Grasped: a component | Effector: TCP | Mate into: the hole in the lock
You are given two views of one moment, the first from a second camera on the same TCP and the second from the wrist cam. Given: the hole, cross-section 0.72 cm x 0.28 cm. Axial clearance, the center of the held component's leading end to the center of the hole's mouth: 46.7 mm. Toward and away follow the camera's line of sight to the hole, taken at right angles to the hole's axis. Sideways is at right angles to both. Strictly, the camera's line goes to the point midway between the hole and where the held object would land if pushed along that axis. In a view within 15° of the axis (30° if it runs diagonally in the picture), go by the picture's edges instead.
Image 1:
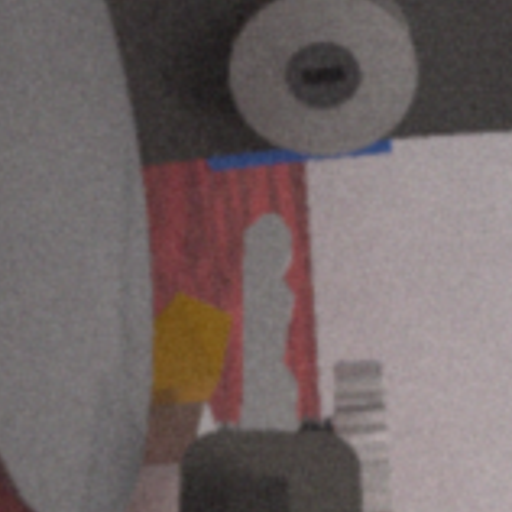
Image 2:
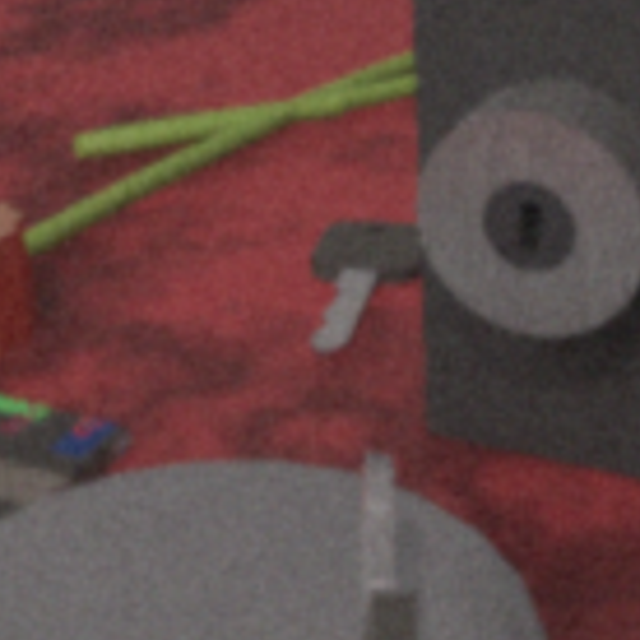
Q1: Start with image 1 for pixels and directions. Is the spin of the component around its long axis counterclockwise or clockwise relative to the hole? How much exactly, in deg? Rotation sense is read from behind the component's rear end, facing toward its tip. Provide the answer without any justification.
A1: Clockwise, 10°
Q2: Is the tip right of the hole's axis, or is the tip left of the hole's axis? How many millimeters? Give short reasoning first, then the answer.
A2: Tip at (270,219), hole at (323,75)
Gap along the axis ≈ 46.7 mm
Pushed straight in, it lands at (277,79)
Its miss has a component of 45.5 px left
Scale that way ≈ 5.9 px/mm
Offset = 45.5 / 5.9 = 7.7 mm
So: Left, 7.7 mm
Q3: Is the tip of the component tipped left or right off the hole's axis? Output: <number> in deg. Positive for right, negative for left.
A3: -1
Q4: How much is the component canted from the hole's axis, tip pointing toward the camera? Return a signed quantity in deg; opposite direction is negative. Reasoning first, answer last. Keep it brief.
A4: If it were straight, the component would be seen about 32° from end-on
It's seen about 57° from end-on
Its rear end leans 57 - 32 = 25° away from the camera, so its tip points toward the camera
So: 25
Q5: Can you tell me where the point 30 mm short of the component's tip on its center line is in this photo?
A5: (270,425)
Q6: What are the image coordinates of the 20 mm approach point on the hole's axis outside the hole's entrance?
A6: (325,126)
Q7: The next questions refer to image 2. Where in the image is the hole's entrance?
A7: (528,227)
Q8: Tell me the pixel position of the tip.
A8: (377,460)
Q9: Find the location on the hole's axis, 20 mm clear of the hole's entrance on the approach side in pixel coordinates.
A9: (471,291)
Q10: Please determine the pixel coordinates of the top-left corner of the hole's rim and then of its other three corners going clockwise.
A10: (518,200), (539,203), (538,254), (518,250)
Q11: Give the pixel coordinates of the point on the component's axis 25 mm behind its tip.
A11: (378,614)
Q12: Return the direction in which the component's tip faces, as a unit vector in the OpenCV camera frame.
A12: [0.00, -0.68, 0.73]
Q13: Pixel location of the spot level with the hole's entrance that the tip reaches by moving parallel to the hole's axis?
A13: (526,280)
